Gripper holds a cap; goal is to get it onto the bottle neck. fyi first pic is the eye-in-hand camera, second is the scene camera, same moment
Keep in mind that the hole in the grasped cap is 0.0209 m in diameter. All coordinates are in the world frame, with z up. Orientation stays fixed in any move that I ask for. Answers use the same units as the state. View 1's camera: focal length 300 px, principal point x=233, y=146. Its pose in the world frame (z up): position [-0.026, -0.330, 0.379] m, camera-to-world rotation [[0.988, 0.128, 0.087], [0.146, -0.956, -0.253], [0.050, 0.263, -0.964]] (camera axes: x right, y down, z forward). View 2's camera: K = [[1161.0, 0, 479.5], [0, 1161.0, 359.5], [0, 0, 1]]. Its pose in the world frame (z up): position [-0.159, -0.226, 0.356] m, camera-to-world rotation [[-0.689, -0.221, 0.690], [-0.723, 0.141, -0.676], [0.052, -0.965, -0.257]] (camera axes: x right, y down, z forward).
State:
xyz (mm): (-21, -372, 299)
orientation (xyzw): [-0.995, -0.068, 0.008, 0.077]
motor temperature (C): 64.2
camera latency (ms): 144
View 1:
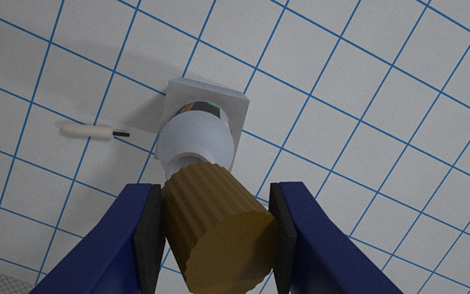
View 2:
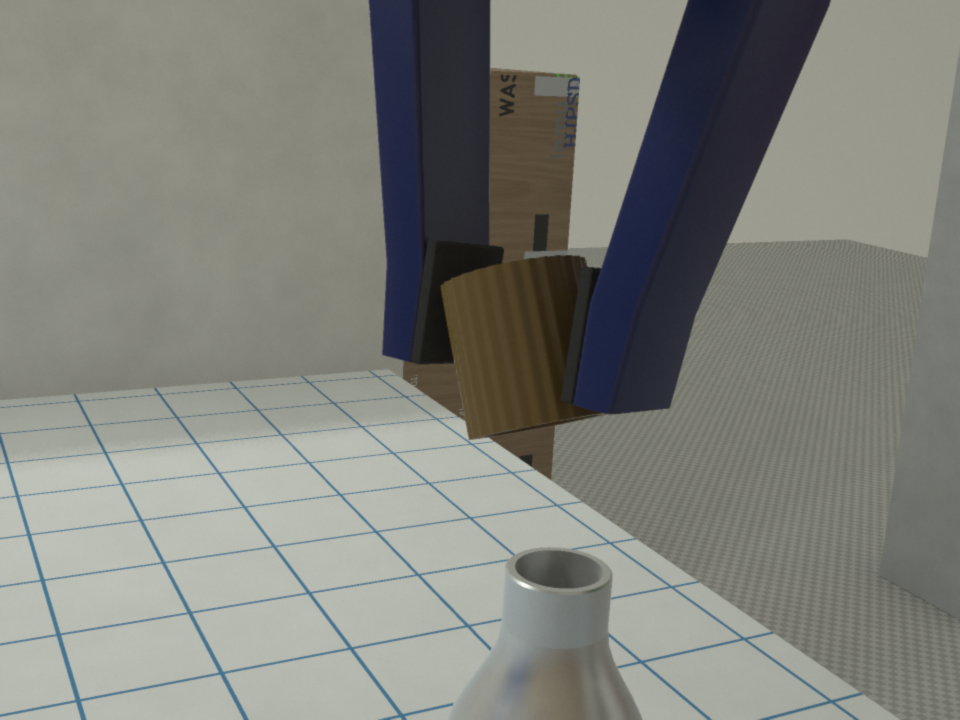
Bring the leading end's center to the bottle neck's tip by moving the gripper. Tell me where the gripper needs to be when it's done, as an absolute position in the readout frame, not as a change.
(-26, -374, 273)

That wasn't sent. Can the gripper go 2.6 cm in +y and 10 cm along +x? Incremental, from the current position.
(100, 26, 0)
